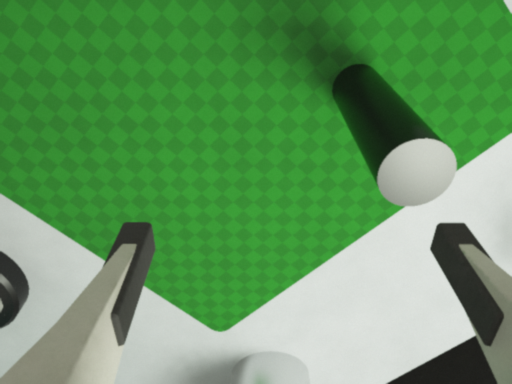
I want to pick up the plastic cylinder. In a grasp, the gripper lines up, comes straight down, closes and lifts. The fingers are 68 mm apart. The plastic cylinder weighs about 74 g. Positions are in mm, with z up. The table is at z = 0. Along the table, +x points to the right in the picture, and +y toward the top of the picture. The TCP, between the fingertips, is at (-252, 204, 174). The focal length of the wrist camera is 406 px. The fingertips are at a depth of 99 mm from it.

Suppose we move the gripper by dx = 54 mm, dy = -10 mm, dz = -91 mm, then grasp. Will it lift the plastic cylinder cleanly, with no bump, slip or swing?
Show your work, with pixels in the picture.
Open fingertips: (321, 128) and (472, 129)
Their height above the table: 83 mm
Way in: clear.
The fingers overlap it by 29 mm from their tips.
Width at the pads: 29 mm
Once gripped, the pads press on it about 15° from head-on.
Weight: about 74 g
Center of mass: (379, 121), 7 mm horizontally from the middle of where it's gripped
The pads can hold that.
Answer: Yes

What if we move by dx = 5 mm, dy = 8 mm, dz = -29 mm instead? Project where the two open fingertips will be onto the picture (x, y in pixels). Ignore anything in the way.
(187, 155) and (417, 156)

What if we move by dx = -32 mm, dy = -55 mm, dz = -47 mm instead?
(119, 272) and (283, 273)

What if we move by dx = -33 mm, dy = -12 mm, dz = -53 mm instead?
(99, 172) and (283, 173)
